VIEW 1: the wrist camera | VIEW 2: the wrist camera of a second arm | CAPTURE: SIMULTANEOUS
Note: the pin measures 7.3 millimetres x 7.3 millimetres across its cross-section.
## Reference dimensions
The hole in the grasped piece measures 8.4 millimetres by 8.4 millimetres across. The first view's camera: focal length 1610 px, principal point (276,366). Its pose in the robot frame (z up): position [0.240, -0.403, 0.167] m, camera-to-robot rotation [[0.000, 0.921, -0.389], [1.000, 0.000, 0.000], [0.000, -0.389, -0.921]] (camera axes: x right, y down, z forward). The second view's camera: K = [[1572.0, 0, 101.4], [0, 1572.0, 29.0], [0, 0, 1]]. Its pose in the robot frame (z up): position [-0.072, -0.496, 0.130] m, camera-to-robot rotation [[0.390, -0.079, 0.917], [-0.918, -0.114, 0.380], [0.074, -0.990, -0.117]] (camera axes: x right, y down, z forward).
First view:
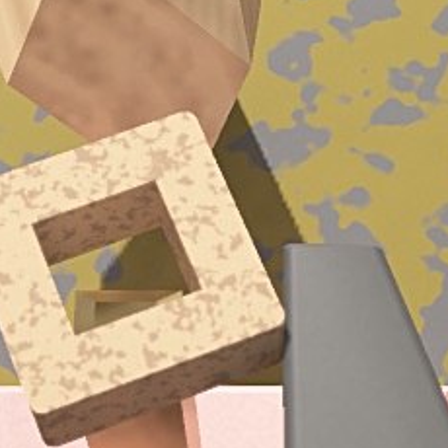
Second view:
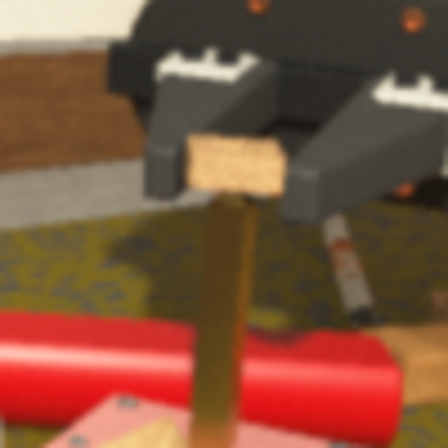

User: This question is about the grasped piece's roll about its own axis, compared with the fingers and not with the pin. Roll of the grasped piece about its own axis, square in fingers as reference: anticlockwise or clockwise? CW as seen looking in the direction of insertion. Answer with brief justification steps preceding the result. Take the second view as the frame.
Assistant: Across its bottom, its midline runs from (186,178) to (277,184)
Square in the fingers, that would run from (189,174) to (276,188)
So it's rolled about 22° anticlockwise
Answer: Anticlockwise
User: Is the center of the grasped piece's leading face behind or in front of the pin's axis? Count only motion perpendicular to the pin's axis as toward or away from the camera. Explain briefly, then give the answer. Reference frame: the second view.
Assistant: The second view: bottom at (232,181), pin at (234,191)
The first view: bottom at (124,299), pin at (124,329)
Let g be the gap along the axis, d the offset away from the second view's camera, and s the offset to the right in the second view
s ≈ -0.5 mm
In the second view it looks 1.7 mm out along the axis: 0.98 g + 0.21 d = 1.7
In the first view it looks 1.9 mm out along the axis: 0.42 g - 0.91 d - 0.07 s = 1.9
Solving: g = 2.0 mm, d = -1.1 mm
Answer: In front
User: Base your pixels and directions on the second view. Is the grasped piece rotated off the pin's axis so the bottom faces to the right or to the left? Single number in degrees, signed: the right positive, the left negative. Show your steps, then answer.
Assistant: Bottom at (232,181)
10 mm back along its center line: (236,126)
If it were straight, that would be at (236,126)
The difference has a component of 0.0 px to the right
At about 5.6 px/mm, that's 0.0 / 5.6 = 0.0 mm
Its upper end leans asin(0.0 / 10) = 0° that way
Answer: 0
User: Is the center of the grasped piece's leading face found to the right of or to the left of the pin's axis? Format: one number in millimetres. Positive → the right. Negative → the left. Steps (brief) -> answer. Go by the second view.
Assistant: Bottom at (232,181), pin at (234,191)
Gap along the axis ≈ 2.0 mm
Pushed straight on, it lands at (231,192)
Its miss has a component of 2.8 px to the left
Scale that way ≈ 5.56 px/mm
Offset = 2.8 / 5.56 = 0.5 mm
Answer: -0.5
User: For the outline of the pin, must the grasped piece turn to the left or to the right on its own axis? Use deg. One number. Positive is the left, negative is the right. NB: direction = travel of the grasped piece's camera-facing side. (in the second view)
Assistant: 22
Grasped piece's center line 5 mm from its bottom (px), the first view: (117,265)
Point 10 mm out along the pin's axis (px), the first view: (110,262)
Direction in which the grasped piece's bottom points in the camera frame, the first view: [0.00, 0.39, 0.92]
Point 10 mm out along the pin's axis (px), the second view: (238,136)
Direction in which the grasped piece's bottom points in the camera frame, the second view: [-0.07, 0.99, 0.12]
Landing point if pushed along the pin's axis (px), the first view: (127,312)
